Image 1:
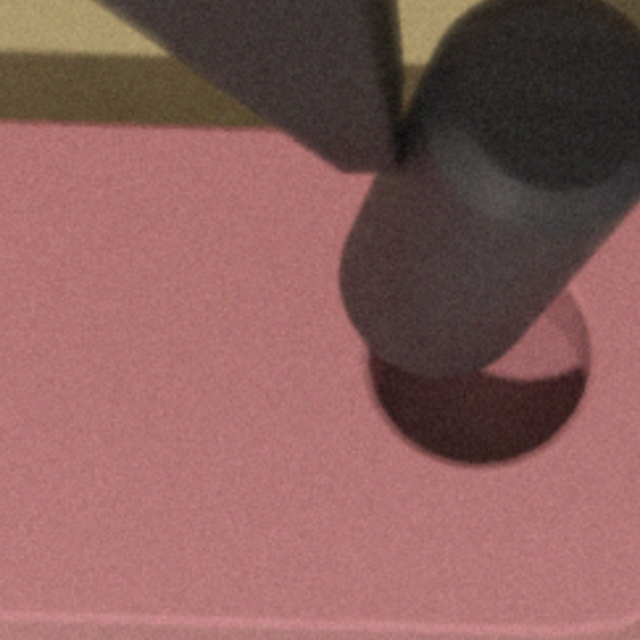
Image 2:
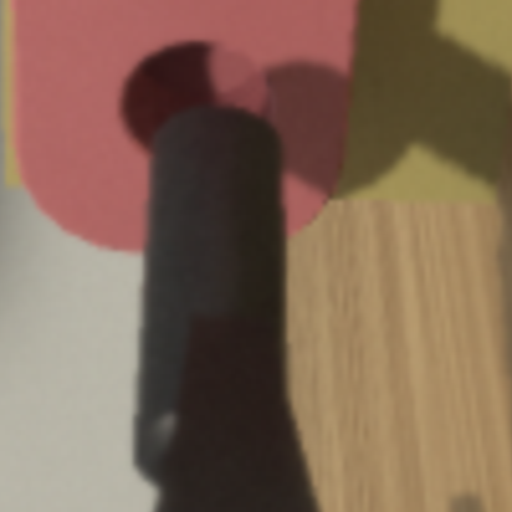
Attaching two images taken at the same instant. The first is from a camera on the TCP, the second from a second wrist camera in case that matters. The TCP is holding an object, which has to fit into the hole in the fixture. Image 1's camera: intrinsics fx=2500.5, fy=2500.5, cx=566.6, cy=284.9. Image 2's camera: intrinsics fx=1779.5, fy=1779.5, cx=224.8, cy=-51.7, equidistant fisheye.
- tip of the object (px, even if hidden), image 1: (435, 284)
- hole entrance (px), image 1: (480, 352)
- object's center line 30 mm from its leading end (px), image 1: (531, 136)
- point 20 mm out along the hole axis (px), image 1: (475, 271)
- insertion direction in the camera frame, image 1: [-0.02, 0.24, 0.97]
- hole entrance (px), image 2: (196, 108)
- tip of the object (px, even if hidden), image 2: (217, 142)
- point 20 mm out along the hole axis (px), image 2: (193, 234)
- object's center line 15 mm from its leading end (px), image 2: (215, 267)
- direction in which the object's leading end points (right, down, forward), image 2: [0.01, -0.60, 0.80]
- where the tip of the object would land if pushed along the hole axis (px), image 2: (218, 85)
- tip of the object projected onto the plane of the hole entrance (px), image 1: (439, 321)

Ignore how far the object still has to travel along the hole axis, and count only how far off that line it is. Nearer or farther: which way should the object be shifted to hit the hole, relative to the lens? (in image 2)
Farther

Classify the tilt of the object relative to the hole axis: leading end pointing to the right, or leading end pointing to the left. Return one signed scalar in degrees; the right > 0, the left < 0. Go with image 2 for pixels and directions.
0

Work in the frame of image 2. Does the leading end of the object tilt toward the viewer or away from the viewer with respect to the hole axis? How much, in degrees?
toward, 10°

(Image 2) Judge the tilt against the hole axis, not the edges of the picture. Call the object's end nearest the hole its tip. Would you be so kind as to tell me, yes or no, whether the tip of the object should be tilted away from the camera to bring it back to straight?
Yes
